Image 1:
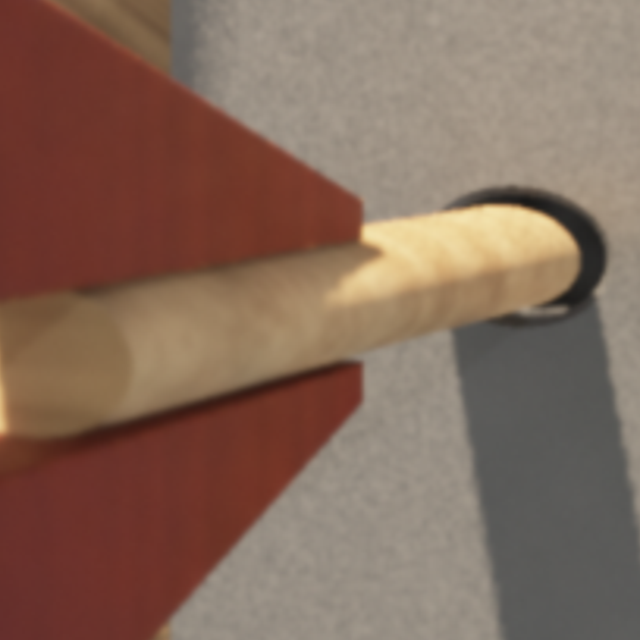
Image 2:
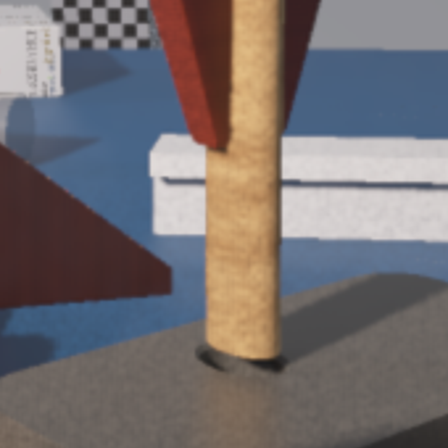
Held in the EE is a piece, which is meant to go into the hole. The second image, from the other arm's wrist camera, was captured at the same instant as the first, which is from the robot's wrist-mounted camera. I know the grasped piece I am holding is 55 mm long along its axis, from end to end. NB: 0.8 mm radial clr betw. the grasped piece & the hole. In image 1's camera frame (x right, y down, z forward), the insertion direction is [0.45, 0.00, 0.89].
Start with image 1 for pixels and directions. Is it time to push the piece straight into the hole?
Yes. It's lined up and straight, so guide it straight in.
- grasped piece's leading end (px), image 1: (501, 257)
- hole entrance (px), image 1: (515, 256)
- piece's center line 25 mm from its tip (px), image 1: (333, 293)
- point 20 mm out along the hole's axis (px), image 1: (389, 283)
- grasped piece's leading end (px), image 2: (242, 344)
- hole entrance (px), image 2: (241, 358)
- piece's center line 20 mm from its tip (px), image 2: (243, 193)
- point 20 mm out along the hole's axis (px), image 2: (242, 208)
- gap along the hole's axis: 0.20 cm
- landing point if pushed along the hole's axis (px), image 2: (242, 359)
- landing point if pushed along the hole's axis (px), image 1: (512, 255)
